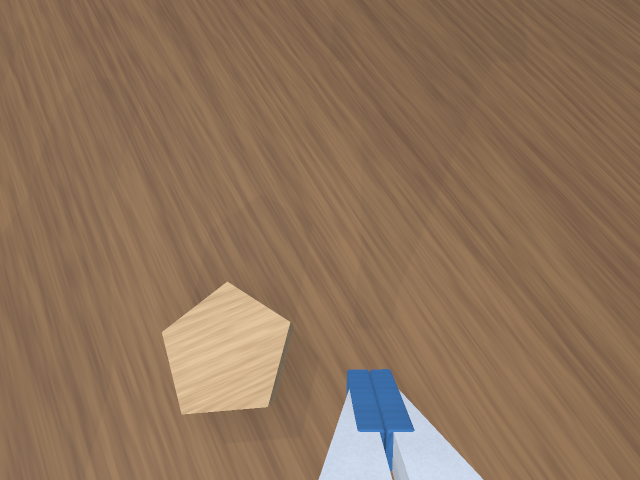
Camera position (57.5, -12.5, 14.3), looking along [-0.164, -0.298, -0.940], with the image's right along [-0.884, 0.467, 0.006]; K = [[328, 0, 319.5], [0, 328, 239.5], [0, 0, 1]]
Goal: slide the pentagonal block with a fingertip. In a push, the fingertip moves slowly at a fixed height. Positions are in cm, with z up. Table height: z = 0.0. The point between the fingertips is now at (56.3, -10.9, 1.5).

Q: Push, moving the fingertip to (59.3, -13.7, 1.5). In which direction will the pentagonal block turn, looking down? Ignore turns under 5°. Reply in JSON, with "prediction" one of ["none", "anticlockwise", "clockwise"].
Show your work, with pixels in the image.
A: The push goes from (368, 384) to (259, 354).
In the image, it goes mostly left.
The center of mass is at (233, 349).
The push's line passes through the center of mass.
Pushing left, through the center of mass, slides it with almost no turn.
Answer: {"prediction": "none"}

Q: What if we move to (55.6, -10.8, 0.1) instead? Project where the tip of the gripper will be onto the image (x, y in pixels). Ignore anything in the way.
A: (380, 375)

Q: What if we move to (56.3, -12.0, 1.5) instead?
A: (353, 355)
